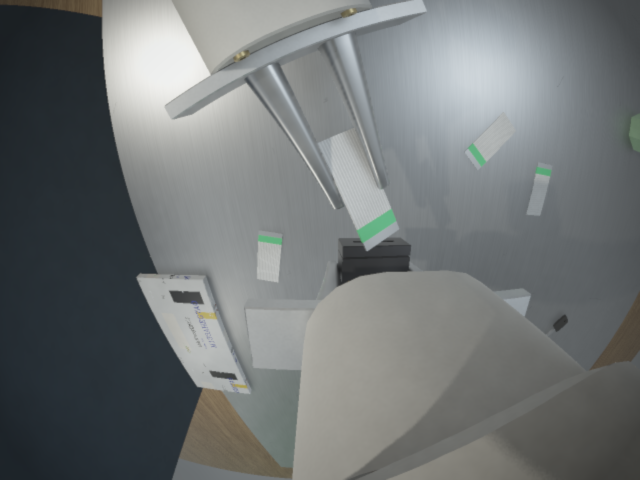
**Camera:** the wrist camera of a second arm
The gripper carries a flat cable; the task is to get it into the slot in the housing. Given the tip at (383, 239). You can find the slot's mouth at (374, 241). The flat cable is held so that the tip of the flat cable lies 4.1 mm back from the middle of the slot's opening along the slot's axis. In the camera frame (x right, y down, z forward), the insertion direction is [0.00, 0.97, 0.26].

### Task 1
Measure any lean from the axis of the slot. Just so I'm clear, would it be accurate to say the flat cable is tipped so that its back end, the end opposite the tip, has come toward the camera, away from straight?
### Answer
Yes
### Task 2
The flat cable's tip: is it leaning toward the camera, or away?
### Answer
away
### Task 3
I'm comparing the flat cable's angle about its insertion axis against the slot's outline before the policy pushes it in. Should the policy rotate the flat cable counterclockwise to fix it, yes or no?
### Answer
No.
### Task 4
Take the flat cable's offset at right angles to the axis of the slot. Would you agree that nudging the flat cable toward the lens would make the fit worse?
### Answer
Yes
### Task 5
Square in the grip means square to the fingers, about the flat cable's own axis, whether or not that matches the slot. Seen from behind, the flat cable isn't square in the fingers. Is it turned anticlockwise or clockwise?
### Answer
anticlockwise
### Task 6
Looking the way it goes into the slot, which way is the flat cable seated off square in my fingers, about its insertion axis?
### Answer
Counterclockwise
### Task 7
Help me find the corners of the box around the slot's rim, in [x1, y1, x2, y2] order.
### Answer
[353, 240, 394, 242]
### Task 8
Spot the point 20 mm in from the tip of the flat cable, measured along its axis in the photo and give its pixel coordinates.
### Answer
(365, 197)
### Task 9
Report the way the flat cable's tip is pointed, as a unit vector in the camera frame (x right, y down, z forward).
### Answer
[0.43, 0.86, 0.28]
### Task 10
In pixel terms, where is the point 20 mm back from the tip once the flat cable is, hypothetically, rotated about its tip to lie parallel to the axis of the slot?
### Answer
(385, 192)
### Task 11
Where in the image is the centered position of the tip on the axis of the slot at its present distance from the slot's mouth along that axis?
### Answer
(374, 232)
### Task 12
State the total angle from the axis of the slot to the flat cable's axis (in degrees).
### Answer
25.5
